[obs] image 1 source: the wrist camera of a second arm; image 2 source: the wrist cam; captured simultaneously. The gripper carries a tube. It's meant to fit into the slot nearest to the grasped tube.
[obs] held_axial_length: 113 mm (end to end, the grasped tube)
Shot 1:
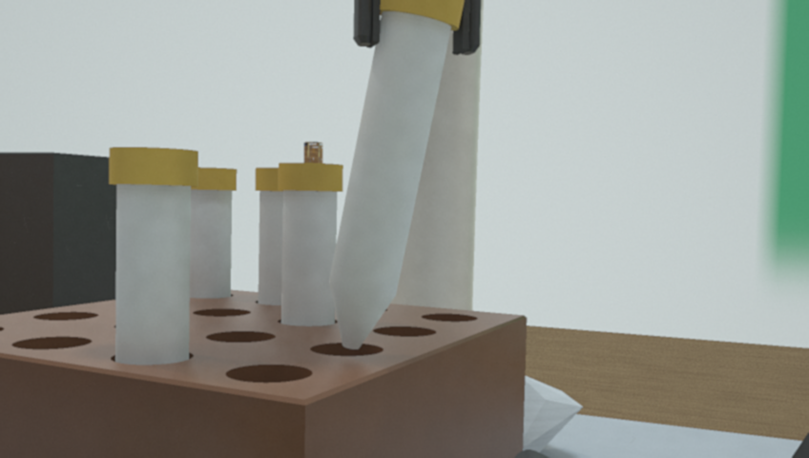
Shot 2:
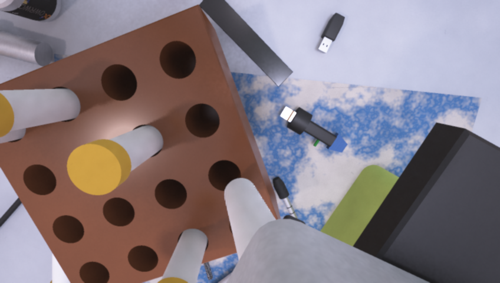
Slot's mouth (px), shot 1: (346, 349)
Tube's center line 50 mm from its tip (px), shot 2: (248, 213)
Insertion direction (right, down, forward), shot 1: [-0.02, 1.00, 0.04]
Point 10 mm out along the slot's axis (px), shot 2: (223, 180)
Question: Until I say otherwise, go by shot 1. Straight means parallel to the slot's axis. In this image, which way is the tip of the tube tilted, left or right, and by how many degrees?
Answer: Left, 10 degrees
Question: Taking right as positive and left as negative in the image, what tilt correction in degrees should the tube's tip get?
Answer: 10°
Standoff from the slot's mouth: 2.8 mm
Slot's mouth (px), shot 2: (224, 175)
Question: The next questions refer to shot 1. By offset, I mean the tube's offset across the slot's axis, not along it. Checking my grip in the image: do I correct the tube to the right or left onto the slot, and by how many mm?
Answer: Left, 1.2 mm
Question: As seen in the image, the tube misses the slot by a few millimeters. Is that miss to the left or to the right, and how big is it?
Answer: To the right, 1.2 mm
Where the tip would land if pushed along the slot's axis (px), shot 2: (236, 183)
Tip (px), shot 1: (350, 346)
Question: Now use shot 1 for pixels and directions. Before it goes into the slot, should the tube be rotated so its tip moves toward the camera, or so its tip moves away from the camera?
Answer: It should be rotated so its tip moves toward the camera.
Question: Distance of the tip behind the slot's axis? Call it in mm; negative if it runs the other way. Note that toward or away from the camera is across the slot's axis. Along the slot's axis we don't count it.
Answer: -10.6
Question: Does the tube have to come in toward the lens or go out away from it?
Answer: out
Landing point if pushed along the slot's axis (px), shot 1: (350, 355)
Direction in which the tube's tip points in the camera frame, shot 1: [-0.20, 0.97, 0.12]
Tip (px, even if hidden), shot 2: (236, 184)
